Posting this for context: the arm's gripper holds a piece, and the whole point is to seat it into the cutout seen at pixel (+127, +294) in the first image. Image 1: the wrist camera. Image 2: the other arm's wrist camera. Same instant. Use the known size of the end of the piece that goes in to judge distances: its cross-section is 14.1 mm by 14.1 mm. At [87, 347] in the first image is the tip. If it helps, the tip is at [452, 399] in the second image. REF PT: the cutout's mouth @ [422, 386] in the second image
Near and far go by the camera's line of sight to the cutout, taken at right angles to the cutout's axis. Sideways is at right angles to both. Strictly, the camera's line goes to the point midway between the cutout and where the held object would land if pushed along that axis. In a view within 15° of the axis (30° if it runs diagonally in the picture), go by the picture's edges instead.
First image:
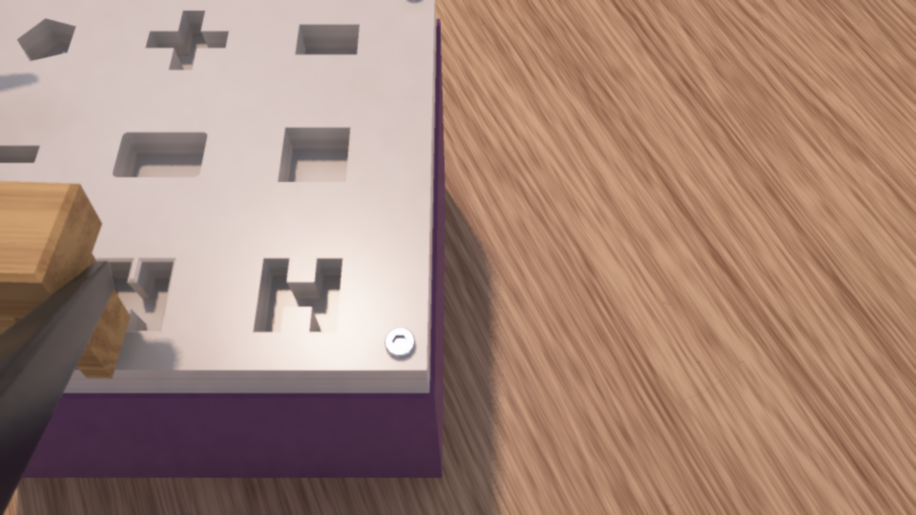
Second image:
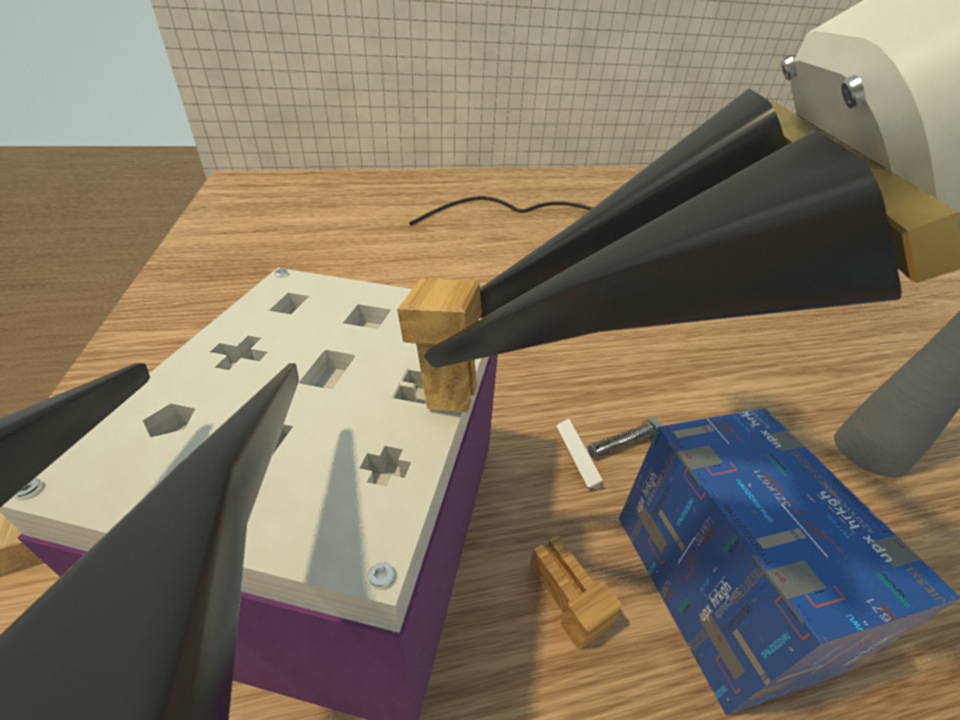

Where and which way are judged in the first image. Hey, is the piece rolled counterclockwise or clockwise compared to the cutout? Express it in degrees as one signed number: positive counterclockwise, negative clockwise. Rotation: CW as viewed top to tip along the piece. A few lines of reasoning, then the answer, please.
Across its tip, its midline runs from [55, 346] to [119, 348]
Matched to the cutout, that would run from [55, 346] to [119, 348]
So it's rolled about 0°
Answer: 0

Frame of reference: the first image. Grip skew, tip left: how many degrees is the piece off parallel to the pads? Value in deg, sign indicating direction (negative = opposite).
3

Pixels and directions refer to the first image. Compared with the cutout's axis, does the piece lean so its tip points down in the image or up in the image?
Down
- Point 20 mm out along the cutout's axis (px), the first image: [84, 249]
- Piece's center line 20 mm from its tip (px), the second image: [446, 350]
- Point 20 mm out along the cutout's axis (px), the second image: [421, 341]
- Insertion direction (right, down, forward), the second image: [-0.05, 0.78, 0.63]
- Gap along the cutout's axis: 1.4 mm
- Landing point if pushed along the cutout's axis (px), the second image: [452, 401]
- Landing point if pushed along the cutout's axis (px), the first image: [90, 349]

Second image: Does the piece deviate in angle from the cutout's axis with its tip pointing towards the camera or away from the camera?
Towards

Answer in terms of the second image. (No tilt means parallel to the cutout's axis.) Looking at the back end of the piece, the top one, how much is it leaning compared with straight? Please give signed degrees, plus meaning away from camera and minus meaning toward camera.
+5°
